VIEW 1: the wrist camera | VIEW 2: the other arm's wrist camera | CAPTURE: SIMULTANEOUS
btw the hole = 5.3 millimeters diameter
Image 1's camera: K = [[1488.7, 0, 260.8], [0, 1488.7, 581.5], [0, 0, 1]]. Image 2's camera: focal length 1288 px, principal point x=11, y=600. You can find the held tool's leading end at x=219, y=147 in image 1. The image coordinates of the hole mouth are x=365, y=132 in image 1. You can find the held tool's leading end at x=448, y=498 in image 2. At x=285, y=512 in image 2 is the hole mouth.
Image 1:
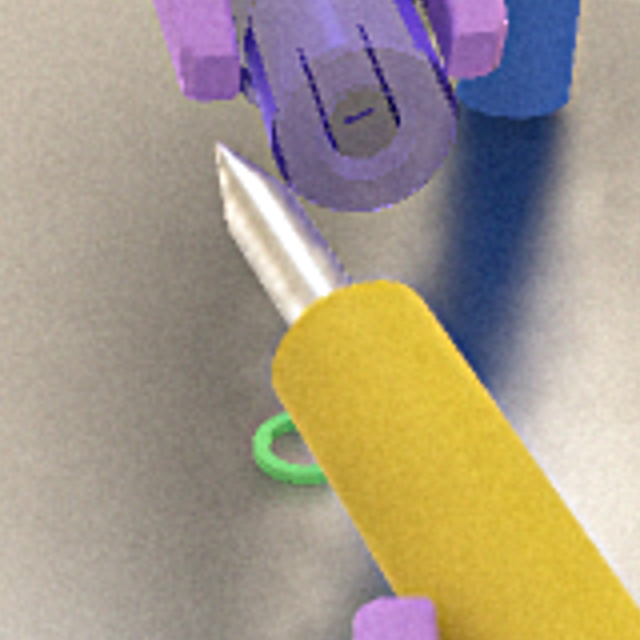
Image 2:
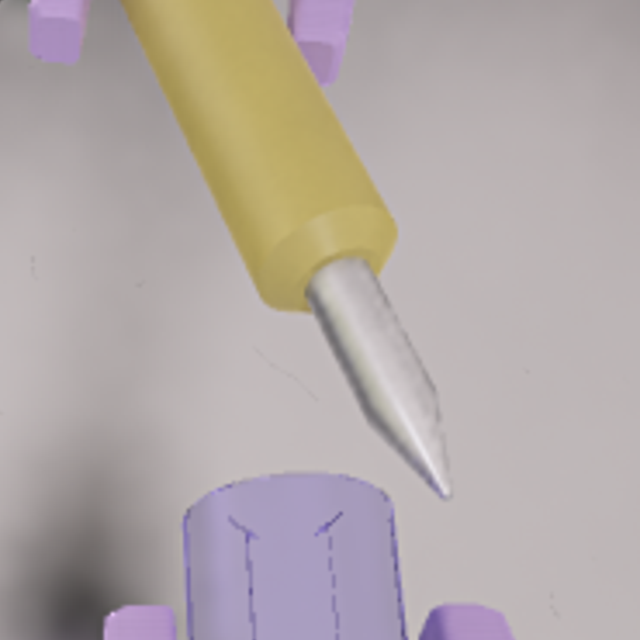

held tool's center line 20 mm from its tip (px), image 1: x=342, y=336
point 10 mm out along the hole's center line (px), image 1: x=394, y=208
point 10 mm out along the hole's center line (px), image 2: x=275, y=377
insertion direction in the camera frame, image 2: [0.00, 0.95, -0.32]
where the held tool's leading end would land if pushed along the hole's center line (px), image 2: x=449, y=509
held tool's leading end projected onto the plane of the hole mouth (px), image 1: x=217, y=141
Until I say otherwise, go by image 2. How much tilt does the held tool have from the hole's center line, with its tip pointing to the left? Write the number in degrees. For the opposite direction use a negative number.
-17
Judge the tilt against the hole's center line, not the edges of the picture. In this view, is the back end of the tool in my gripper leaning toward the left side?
Yes
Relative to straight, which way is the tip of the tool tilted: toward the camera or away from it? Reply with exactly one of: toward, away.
toward
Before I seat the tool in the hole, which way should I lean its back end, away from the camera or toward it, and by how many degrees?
Toward the camera, by 4 degrees.
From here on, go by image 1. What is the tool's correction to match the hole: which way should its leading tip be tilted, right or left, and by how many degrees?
Right, 12 degrees
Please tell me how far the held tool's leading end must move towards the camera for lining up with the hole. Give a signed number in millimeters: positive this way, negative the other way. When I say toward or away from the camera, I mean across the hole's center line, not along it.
-3
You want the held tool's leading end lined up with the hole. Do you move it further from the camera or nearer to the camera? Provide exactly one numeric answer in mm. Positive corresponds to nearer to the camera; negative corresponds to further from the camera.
-3
